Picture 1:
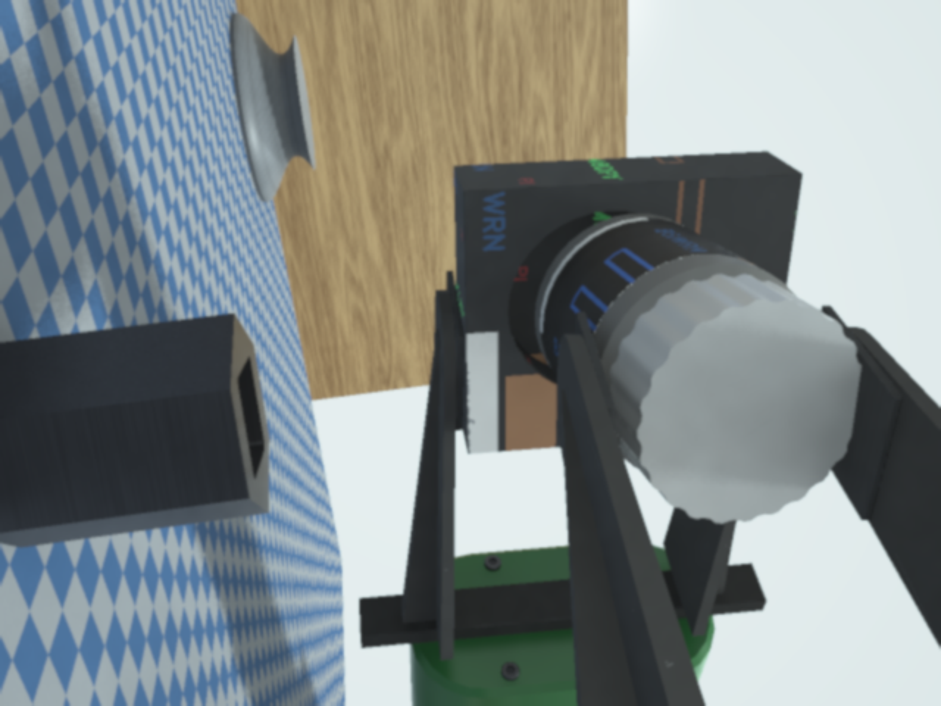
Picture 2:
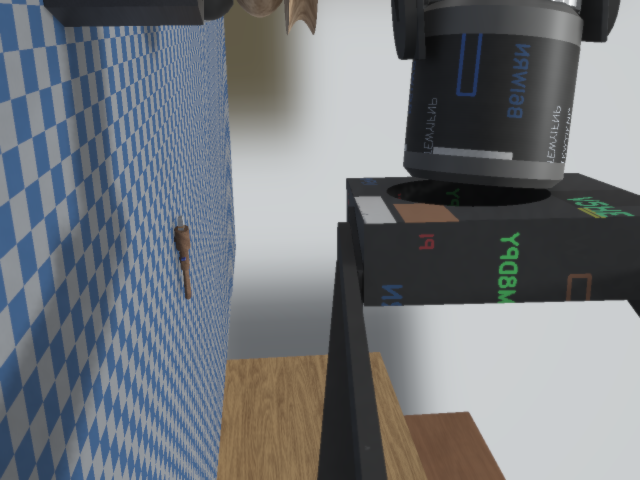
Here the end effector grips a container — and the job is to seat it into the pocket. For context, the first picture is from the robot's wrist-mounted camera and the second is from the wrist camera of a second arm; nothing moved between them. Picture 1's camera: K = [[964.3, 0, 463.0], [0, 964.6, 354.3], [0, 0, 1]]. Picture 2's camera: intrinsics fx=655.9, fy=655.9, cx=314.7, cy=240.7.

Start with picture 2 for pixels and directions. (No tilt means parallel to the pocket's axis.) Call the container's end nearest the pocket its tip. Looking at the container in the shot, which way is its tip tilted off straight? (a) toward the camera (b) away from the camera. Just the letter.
a
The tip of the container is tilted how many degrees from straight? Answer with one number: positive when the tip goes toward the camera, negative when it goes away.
+6.2°
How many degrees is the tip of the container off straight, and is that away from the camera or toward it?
6.2°, toward the camera
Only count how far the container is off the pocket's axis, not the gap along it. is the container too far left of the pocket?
no
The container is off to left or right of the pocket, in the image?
Right
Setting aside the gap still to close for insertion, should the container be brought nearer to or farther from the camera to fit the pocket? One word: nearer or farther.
nearer
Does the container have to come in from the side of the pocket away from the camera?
Yes
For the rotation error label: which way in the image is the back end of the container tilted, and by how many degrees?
Right, 4.0°
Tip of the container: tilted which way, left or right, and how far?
4.0° to the left
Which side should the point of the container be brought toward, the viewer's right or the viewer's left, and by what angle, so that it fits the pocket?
The viewer's right, 4.0°
